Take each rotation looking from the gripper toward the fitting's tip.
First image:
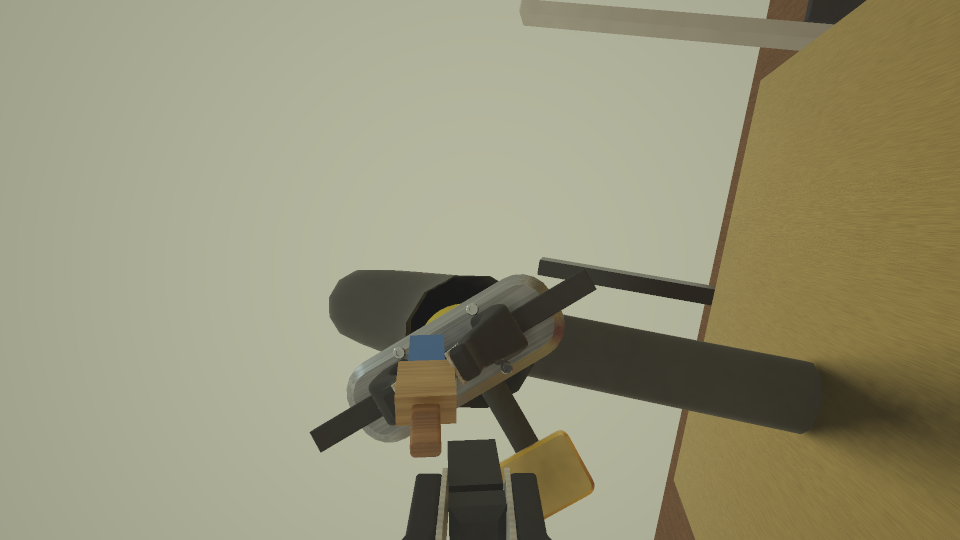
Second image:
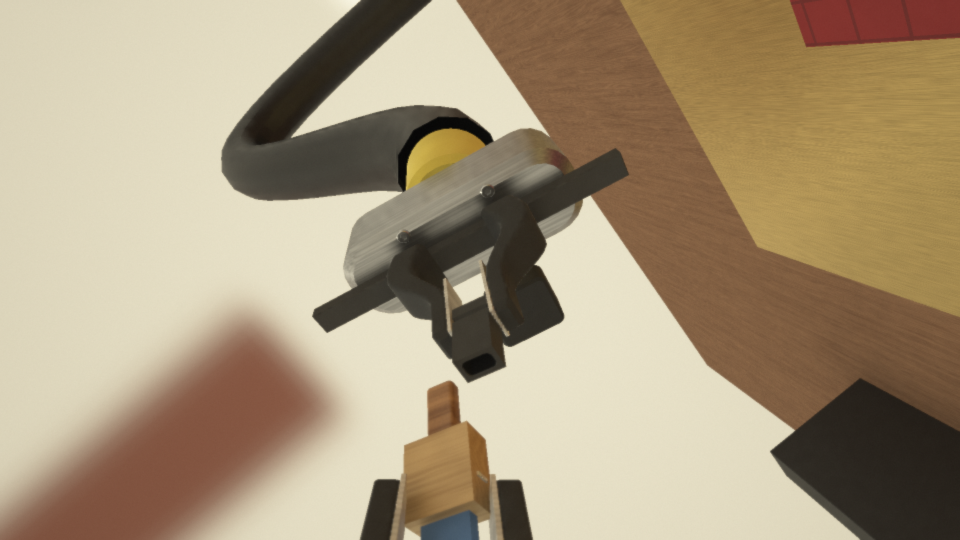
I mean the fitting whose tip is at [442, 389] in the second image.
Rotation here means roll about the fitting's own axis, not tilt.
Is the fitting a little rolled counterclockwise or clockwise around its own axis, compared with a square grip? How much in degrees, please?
Counterclockwise, 31°
